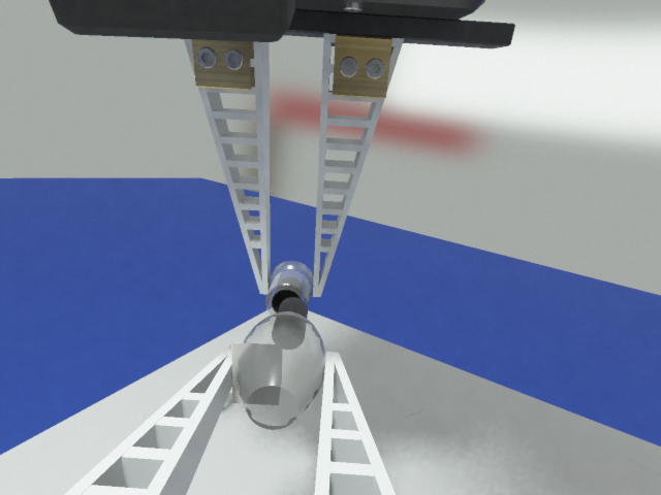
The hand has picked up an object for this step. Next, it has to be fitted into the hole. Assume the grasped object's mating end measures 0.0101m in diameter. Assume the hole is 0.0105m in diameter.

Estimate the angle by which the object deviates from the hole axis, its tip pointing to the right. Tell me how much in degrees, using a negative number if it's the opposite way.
0
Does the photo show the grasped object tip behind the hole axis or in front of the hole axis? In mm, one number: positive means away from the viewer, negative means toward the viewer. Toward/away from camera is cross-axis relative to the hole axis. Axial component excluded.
-2.7
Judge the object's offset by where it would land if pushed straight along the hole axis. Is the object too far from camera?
No
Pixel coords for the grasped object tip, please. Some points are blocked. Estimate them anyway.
[293, 310]
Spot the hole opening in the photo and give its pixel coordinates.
[286, 303]
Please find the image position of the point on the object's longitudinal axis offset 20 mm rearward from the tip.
[287, 339]
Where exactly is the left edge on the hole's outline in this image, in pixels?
[272, 300]
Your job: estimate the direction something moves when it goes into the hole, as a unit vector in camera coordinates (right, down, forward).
[0.00, -0.28, 0.96]
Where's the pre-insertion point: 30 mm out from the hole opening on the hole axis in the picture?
[274, 346]
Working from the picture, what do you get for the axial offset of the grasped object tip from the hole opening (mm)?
9.4
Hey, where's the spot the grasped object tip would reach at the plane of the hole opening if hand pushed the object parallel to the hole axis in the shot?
[295, 298]
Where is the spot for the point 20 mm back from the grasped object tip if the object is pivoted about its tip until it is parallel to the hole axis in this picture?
[287, 339]
